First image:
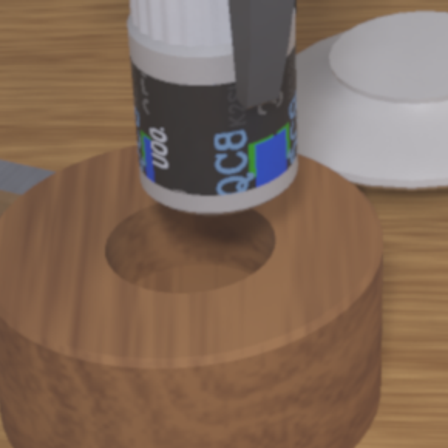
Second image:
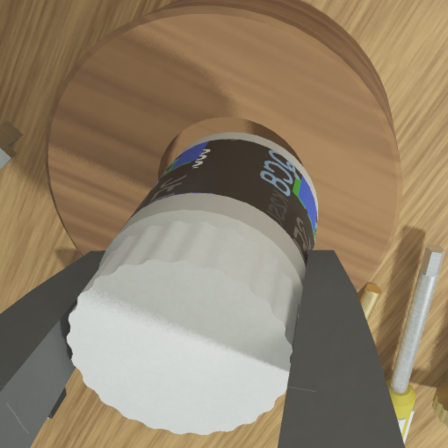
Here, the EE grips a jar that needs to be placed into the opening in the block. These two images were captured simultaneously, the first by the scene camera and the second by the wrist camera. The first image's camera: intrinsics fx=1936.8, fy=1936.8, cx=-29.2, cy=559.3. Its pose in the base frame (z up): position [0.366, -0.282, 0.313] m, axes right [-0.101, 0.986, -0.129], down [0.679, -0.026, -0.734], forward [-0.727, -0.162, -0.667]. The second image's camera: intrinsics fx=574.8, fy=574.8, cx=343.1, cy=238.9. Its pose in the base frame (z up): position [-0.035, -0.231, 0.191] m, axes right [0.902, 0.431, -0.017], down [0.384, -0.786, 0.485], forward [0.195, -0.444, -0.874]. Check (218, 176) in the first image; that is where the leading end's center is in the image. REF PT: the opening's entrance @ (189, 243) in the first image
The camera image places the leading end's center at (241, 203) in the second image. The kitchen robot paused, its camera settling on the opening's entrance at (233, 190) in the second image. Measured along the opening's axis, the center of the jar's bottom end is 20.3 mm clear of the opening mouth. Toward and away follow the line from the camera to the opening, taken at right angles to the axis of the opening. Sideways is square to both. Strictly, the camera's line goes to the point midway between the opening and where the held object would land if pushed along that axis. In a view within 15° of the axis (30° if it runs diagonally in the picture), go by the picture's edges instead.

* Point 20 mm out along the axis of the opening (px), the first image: (185, 173)
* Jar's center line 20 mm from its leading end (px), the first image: (214, 101)
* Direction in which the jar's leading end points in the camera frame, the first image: [0.13, 0.73, 0.67]
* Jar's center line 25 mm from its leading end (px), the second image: (220, 256)
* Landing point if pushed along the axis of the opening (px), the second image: (254, 171)
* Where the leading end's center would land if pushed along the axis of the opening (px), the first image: (222, 249)

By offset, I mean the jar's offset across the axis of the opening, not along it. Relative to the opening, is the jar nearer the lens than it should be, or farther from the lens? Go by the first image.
Nearer

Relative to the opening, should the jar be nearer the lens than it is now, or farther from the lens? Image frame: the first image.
Farther
